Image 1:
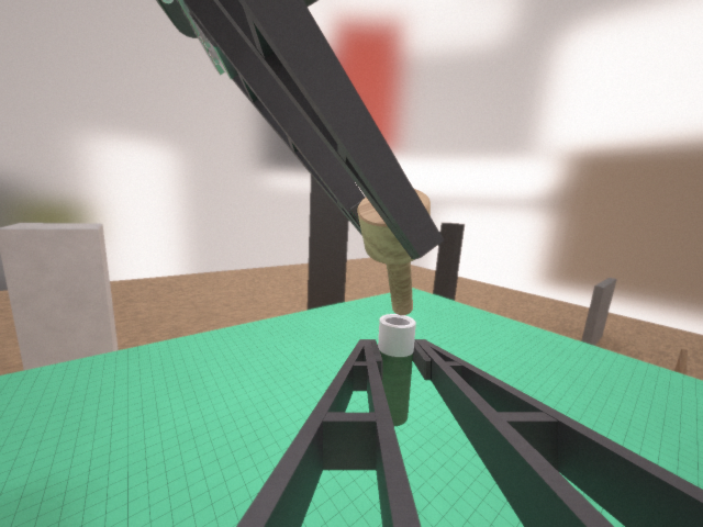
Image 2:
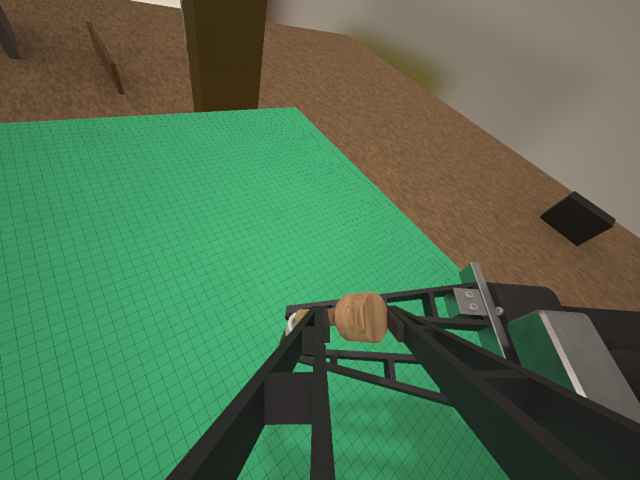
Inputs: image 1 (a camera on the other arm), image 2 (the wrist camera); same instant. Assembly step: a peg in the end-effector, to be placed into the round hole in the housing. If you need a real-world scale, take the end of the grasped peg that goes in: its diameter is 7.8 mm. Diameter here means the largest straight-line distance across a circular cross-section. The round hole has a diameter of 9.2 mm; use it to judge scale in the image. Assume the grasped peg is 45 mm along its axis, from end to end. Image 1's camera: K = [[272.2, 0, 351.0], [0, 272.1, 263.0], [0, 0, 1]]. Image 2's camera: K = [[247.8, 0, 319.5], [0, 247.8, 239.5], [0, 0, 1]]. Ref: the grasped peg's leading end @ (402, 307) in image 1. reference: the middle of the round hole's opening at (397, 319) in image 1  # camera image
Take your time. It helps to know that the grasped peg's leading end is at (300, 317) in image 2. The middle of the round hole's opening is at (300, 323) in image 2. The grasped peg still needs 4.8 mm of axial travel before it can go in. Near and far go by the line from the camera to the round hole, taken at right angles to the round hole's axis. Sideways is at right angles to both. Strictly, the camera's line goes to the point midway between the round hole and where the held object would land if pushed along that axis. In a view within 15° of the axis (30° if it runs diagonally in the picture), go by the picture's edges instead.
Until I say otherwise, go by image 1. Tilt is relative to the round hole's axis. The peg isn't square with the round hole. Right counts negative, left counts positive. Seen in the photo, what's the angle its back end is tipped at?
6°
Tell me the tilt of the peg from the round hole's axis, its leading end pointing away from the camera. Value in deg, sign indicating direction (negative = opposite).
35
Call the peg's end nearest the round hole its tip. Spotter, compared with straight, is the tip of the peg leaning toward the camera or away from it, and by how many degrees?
Away from the camera, 35°
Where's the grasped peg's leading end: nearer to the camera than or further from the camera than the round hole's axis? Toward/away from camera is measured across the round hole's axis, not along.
Further
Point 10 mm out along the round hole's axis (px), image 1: (399, 294)
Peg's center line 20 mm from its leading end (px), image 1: (399, 270)
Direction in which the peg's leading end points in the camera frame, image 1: [0.18, 0.72, 0.67]
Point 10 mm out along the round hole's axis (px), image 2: (304, 317)
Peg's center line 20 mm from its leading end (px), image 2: (329, 317)
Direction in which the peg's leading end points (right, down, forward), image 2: [-0.71, 0.21, 0.67]
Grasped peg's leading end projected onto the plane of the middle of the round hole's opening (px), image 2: (299, 320)
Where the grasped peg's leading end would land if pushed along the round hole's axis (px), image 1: (401, 319)
